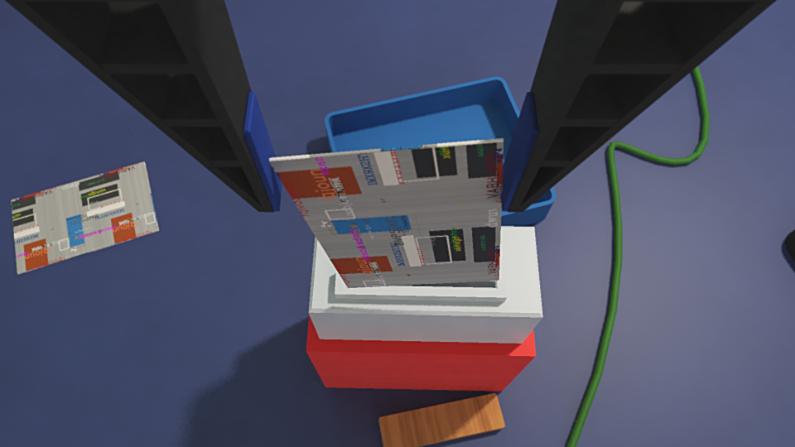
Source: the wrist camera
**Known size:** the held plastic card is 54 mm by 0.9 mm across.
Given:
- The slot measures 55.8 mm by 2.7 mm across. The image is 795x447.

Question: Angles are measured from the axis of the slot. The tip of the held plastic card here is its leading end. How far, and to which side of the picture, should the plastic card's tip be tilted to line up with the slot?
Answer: 9° to the left

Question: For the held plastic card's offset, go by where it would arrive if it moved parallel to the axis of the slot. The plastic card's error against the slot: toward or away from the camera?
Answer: Toward

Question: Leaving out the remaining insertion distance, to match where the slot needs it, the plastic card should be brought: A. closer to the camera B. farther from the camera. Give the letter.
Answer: B

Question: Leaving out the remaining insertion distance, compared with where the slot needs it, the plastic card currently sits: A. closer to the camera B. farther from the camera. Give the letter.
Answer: A
